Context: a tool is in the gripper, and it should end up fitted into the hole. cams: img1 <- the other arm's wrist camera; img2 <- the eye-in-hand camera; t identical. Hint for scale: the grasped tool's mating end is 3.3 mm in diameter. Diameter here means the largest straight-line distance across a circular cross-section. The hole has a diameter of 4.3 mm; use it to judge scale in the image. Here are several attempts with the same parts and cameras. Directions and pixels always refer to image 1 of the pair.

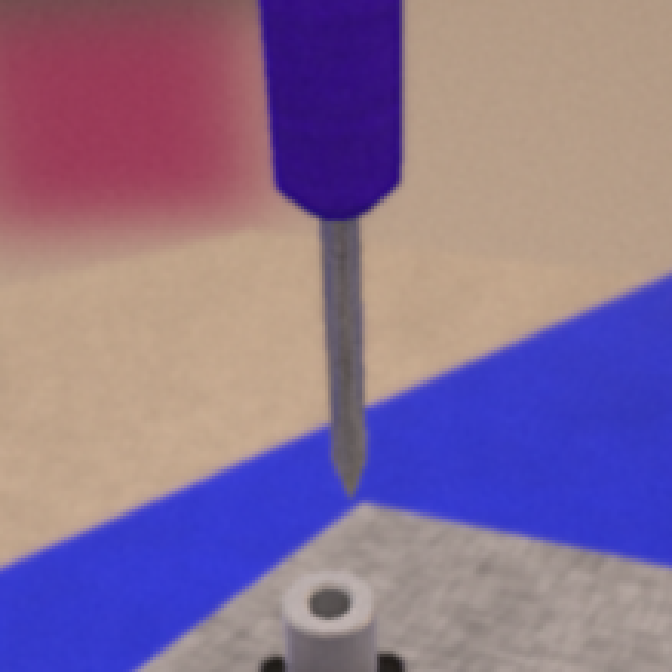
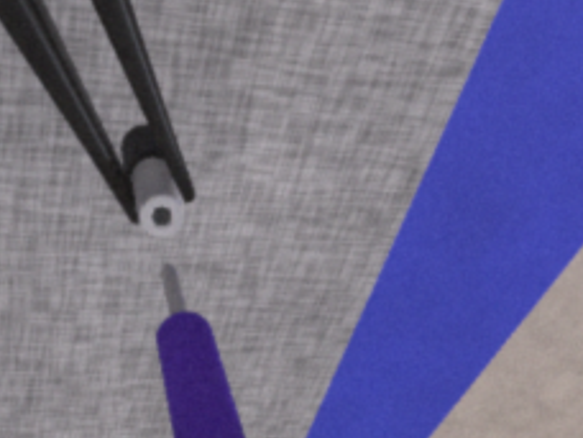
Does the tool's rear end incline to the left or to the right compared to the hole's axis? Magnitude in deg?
left, 1 degree
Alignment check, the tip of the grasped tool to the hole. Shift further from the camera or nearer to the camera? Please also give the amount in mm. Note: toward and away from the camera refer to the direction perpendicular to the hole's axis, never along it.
nearer, 6 mm
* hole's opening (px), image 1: (329, 600)
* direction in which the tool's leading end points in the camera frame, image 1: [0.05, 0.70, 0.71]

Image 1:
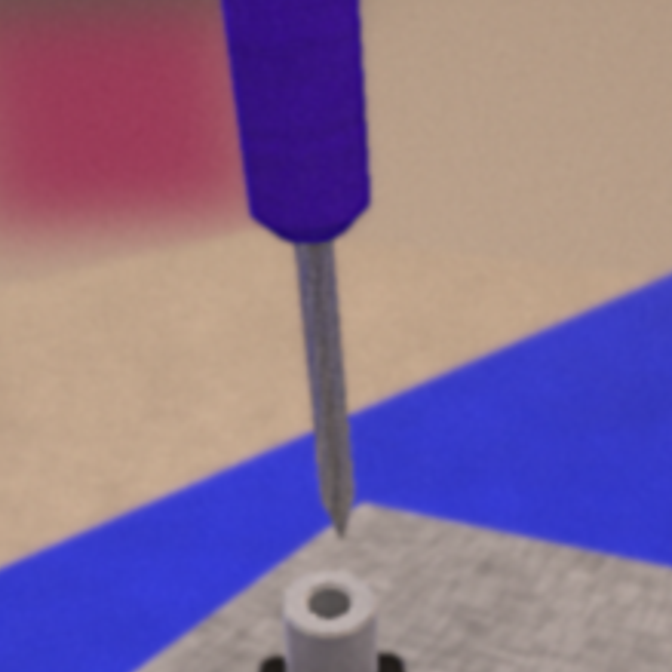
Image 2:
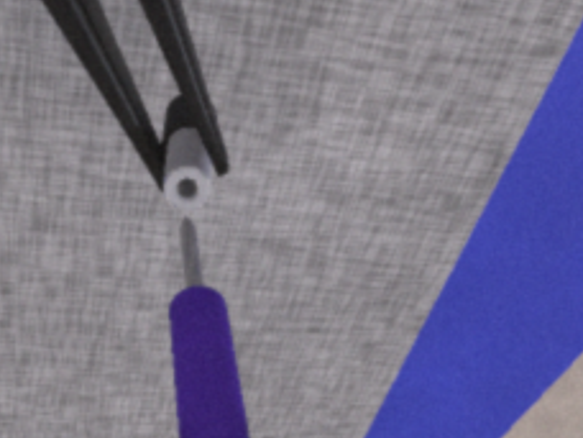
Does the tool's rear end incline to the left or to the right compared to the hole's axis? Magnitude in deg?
left, 3 degrees
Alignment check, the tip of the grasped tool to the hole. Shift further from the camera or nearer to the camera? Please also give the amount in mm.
nearer, 3 mm
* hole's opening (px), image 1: (329, 600)
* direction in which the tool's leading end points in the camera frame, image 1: [0.09, 0.79, 0.61]

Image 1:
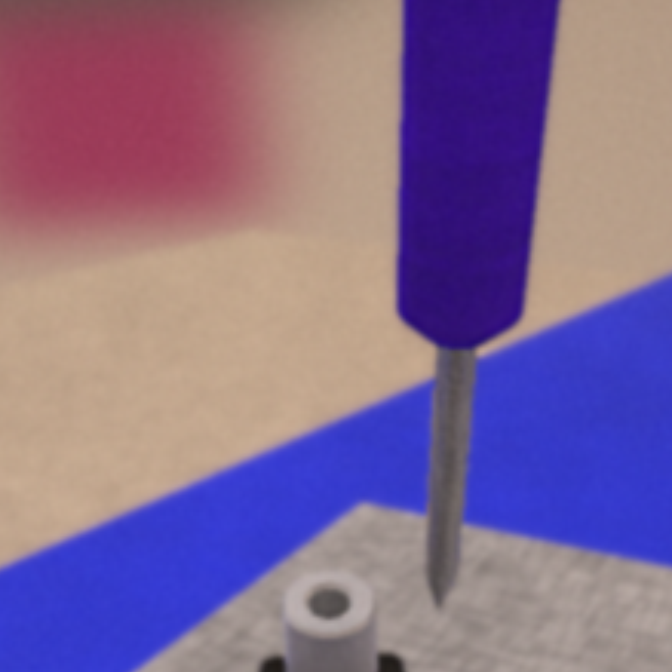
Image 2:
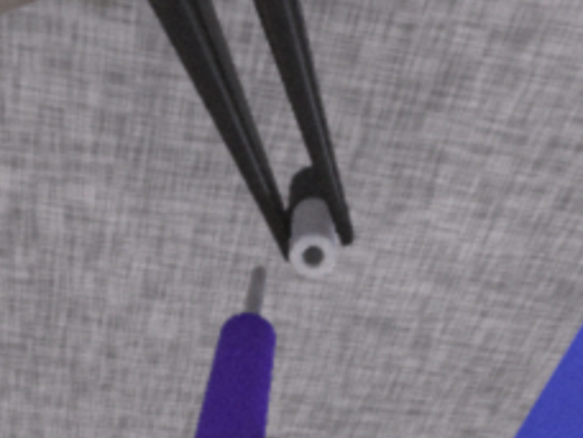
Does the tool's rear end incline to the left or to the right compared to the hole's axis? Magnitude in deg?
0 degrees
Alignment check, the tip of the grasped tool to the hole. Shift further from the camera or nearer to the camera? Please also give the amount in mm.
further, 1 mm
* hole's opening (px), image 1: (329, 600)
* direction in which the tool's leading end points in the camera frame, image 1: [0.03, 0.73, 0.68]

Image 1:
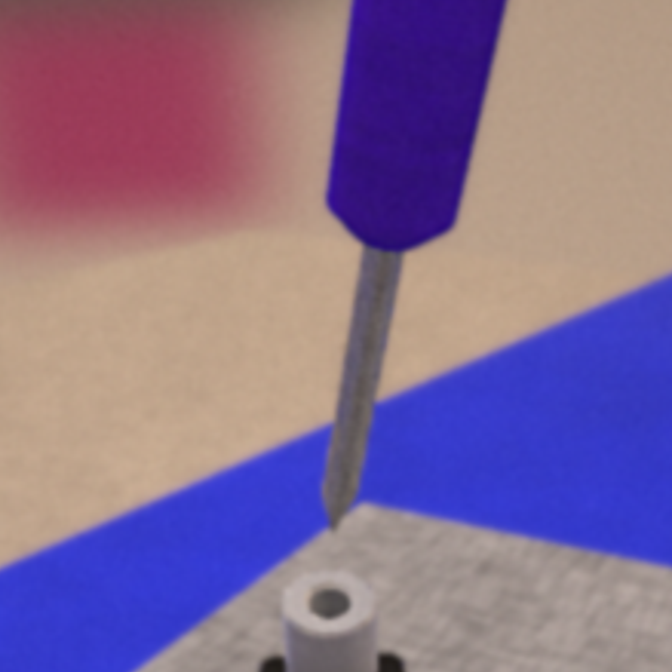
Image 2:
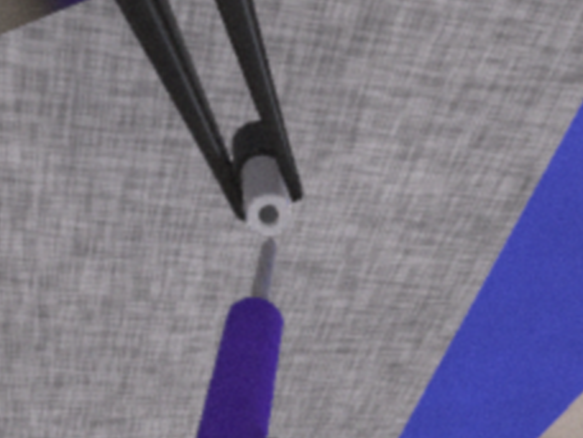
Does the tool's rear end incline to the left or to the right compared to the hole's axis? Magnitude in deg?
right, 9 degrees
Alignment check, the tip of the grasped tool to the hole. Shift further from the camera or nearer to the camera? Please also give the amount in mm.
nearer, 1 mm
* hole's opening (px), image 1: (329, 600)
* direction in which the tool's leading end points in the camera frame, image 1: [-0.13, 0.70, 0.70]

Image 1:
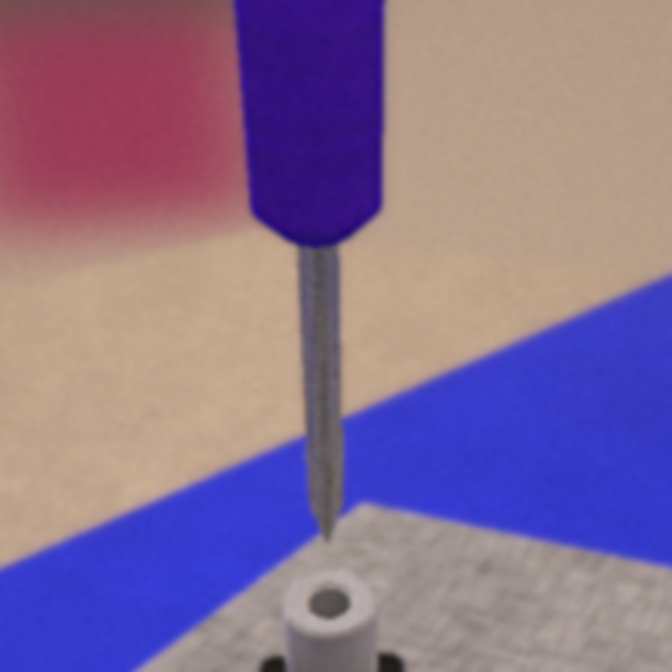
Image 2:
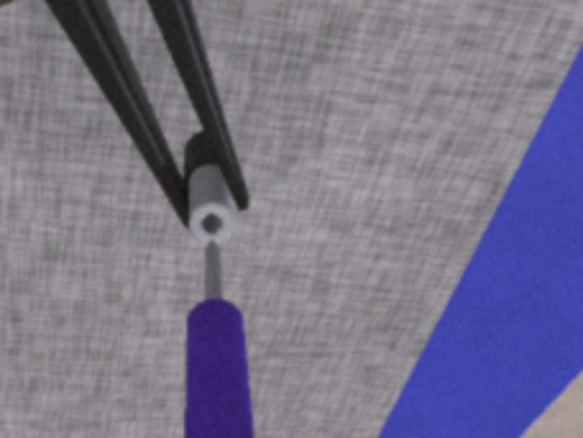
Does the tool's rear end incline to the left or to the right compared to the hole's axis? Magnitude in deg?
0 degrees
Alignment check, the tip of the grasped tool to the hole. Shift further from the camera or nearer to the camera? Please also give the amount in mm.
0 mm
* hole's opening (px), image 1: (329, 600)
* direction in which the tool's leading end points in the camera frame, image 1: [0.03, 0.74, 0.67]
